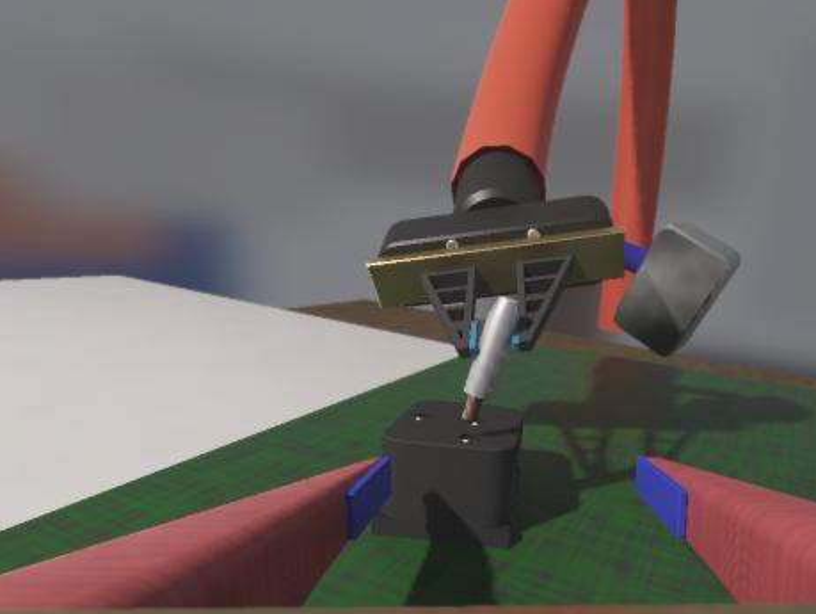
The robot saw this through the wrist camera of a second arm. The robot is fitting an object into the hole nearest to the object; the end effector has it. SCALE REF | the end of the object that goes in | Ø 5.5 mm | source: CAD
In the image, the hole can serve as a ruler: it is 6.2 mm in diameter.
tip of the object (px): (468, 420)
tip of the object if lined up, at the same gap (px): (469, 419)
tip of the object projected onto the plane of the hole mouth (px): (467, 437)
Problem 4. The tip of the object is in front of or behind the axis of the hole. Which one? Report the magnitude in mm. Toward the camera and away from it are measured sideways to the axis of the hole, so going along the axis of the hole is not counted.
Hard to tell from this view: somewhere between 5.0 mm in front and 5.0 mm behind. A closer look or another angle would help.
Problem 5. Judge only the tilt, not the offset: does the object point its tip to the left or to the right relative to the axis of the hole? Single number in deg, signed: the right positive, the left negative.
-14
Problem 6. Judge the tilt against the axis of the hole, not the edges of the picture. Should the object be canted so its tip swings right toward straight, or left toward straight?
Right
